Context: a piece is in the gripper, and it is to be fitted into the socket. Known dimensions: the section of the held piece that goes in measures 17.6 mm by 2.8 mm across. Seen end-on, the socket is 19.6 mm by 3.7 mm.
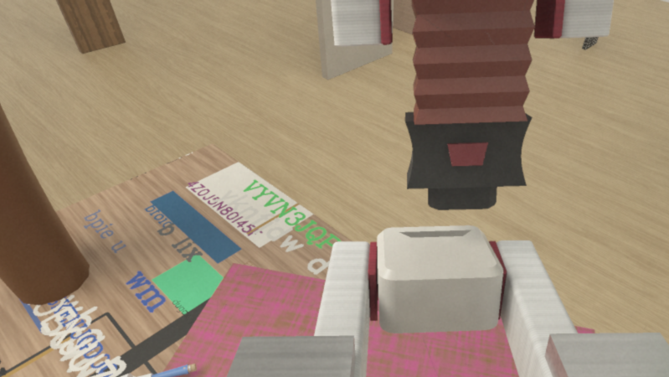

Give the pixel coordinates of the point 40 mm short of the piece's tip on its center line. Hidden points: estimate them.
(466, 37)
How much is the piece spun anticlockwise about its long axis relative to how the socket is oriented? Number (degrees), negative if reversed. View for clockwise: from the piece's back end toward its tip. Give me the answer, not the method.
-4
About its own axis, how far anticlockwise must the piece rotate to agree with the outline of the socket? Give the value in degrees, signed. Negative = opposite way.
4
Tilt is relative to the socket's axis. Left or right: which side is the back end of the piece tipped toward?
Left
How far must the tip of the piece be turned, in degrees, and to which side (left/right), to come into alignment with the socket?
2 degrees, left
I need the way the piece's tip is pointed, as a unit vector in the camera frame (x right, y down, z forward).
[0.03, 0.92, 0.39]
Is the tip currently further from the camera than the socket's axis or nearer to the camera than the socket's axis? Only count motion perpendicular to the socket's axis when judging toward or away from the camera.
Further
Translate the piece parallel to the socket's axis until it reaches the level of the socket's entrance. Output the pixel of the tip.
(461, 232)
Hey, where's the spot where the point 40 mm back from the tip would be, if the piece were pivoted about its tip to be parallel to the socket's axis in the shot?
(472, 37)
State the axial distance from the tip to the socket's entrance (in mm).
7.0 mm
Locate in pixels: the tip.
(462, 207)
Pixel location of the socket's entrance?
(436, 233)
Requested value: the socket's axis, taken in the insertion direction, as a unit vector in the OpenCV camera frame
[0.01, 0.91, 0.41]
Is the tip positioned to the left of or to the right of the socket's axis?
Right
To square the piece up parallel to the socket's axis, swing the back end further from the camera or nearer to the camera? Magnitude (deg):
Nearer, 1°
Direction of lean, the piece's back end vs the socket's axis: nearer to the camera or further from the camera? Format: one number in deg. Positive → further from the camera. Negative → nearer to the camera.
1
